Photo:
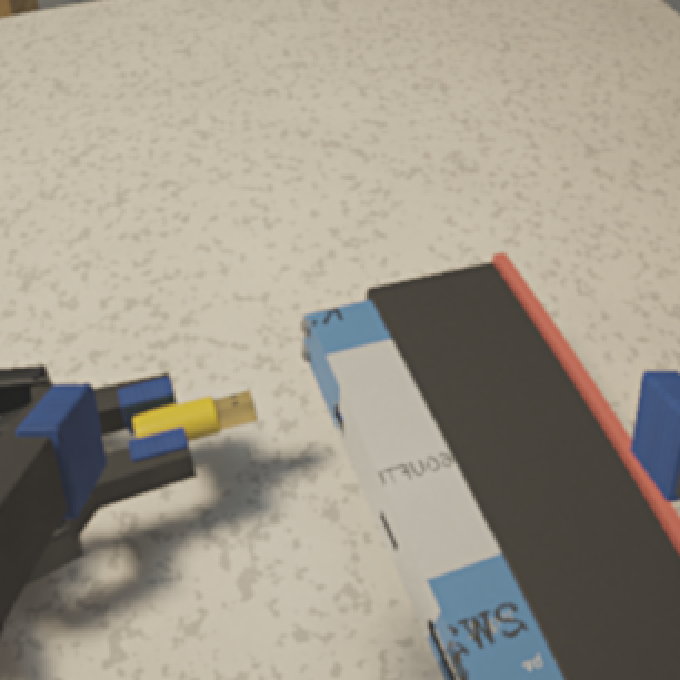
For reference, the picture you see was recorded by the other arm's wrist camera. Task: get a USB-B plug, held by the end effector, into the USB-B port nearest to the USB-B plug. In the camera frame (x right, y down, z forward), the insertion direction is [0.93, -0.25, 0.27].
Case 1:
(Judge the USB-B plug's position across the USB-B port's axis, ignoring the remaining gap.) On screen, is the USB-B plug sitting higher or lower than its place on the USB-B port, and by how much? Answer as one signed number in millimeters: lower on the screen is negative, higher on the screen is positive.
+11 mm

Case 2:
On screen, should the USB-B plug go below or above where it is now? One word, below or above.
below

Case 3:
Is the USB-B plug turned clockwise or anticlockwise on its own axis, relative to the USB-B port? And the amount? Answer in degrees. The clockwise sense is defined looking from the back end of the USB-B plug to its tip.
Unclear from this view: probably between 17 degrees clockwise and 24 degrees anticlockwise. I'd look again from closer, or from another side.

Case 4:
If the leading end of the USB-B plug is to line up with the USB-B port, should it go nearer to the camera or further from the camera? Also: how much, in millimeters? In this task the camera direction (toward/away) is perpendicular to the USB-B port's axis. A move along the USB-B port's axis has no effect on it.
Unclear from this view: probably between 17 mm nearer and 3 mm nearer. I'd look again from closer, or from another side.

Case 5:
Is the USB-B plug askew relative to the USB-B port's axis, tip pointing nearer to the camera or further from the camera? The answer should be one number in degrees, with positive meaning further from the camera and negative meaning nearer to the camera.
-2

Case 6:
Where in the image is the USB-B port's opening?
[339, 417]

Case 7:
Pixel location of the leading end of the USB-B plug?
[253, 403]

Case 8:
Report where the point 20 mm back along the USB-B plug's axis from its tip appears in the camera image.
[192, 420]

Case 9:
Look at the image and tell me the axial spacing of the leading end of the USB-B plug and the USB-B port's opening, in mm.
24

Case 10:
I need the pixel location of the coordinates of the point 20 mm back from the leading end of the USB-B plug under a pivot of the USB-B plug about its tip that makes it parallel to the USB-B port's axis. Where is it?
[192, 420]

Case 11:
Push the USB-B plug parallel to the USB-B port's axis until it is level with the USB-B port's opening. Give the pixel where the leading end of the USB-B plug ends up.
[326, 384]
